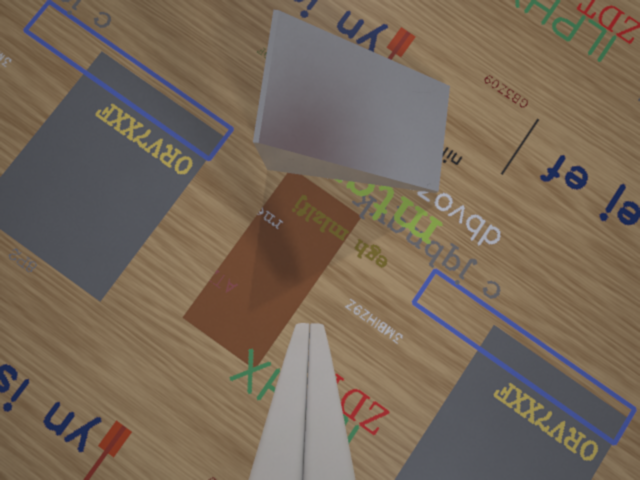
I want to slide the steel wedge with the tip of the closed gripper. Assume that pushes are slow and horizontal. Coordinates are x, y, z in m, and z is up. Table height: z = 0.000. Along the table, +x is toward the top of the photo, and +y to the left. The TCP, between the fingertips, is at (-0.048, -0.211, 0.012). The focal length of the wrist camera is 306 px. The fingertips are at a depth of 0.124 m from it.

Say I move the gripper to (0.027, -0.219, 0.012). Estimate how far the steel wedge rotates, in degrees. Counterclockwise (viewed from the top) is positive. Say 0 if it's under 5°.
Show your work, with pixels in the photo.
The push goes from (309, 329) to (329, 147).
In the photo, it goes mostly up.
The center of mass is at (337, 114).
The push's line passes through the center of mass.
Pushing up, through the center of mass, slides it with almost no turn.
Answer: 0
